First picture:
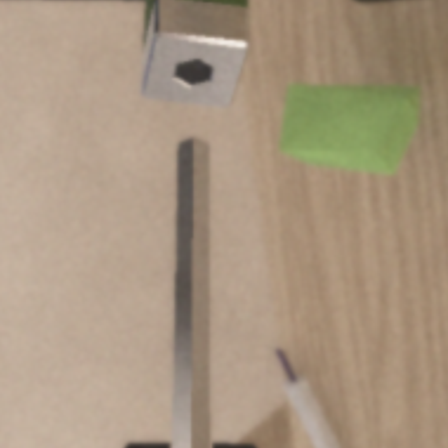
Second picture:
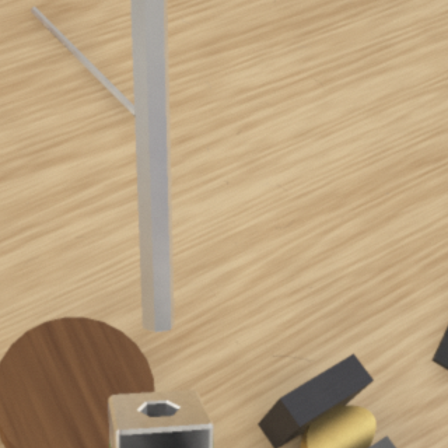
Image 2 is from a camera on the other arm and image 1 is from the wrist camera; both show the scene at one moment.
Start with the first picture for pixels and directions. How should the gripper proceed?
Twist the gripped object 9.6° clockwise, as seen from its tail end. Then push it straight in.
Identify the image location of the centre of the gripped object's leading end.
(193, 146)
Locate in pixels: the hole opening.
(194, 73)
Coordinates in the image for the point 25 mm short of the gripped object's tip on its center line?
(191, 373)
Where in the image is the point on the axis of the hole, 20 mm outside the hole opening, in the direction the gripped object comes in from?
(192, 233)
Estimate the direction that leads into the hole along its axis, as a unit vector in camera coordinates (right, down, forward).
[0.02, -0.75, 0.66]
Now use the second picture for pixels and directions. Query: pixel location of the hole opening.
(158, 408)
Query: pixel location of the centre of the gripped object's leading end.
(158, 327)
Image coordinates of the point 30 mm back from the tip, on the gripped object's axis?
(150, 33)
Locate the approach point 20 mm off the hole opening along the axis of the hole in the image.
(158, 233)
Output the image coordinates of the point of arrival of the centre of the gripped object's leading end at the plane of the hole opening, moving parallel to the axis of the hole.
(159, 408)
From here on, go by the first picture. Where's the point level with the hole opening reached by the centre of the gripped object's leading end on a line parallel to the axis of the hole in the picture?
(194, 73)
